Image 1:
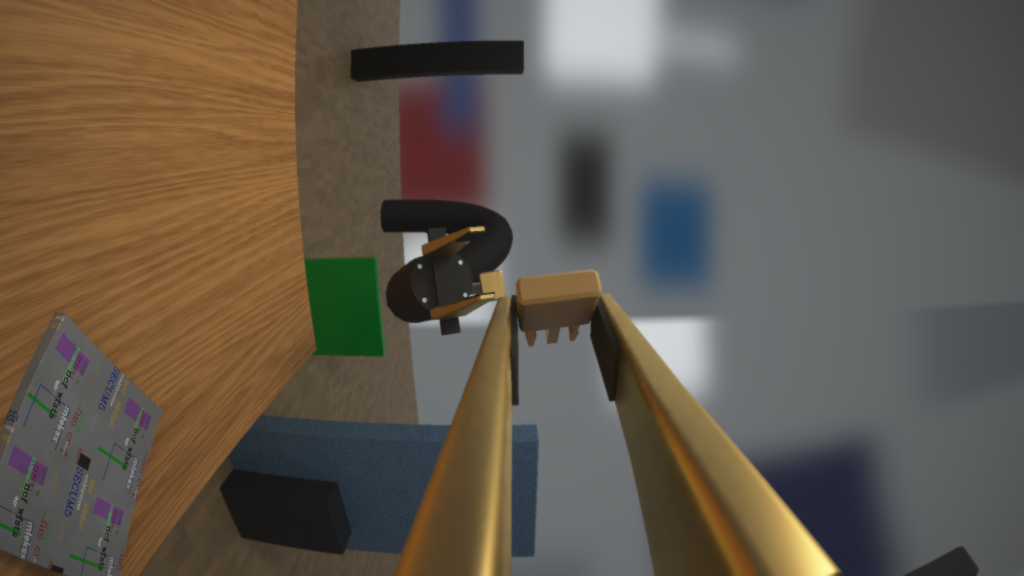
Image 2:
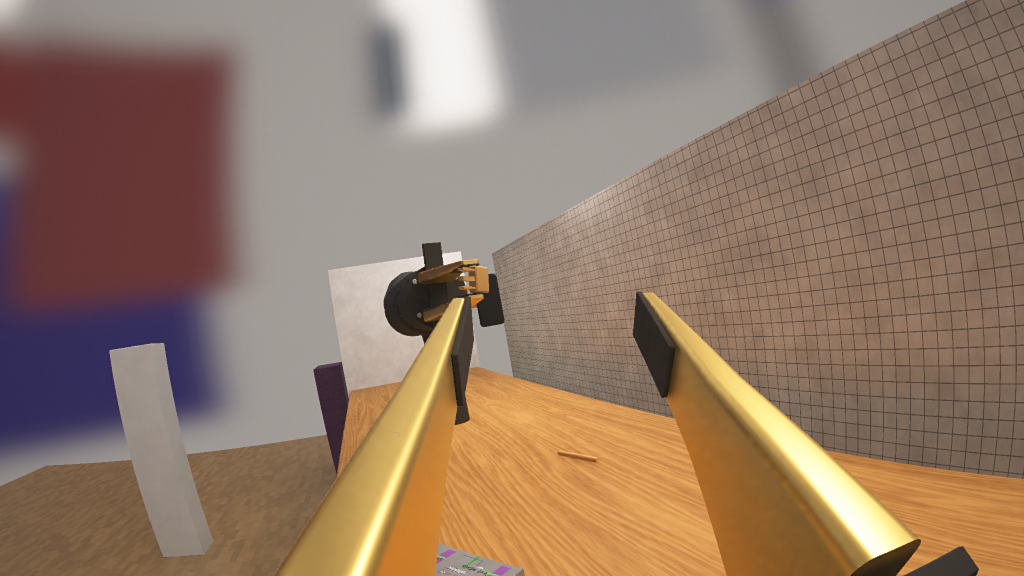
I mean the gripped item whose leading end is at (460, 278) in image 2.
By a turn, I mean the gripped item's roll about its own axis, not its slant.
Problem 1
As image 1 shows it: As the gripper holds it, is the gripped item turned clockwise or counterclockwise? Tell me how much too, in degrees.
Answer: Counterclockwise, 6°
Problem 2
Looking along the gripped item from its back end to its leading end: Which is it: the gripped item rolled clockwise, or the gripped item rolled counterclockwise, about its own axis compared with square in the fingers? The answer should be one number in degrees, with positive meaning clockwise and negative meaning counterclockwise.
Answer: -6
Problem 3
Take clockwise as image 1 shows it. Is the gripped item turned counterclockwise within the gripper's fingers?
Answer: Yes
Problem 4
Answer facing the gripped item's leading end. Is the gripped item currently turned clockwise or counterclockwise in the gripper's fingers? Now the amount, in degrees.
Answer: Clockwise, 6°
